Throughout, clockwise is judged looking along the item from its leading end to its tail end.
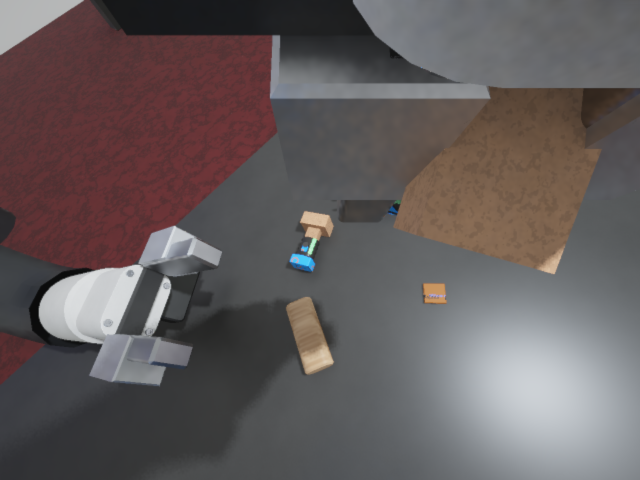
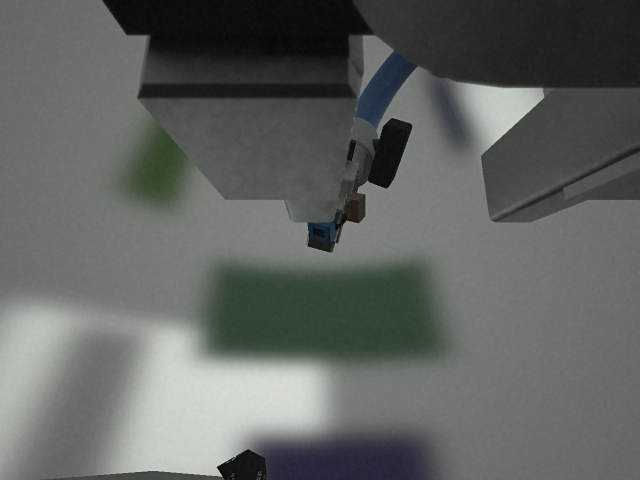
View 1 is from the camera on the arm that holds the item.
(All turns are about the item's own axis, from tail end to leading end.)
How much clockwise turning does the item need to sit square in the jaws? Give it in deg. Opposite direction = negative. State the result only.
15.7
